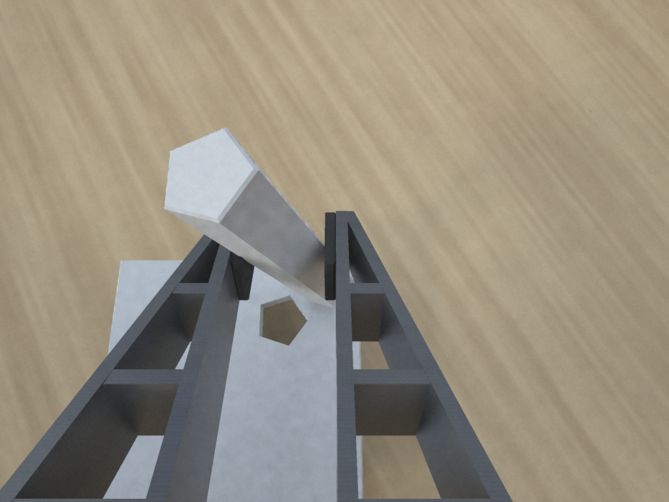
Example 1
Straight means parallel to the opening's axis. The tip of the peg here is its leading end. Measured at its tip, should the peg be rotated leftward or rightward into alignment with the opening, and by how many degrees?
Leftward, 12.7°
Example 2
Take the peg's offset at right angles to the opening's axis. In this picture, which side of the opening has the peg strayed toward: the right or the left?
It has strayed toward the right.
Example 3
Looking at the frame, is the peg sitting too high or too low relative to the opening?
Too high
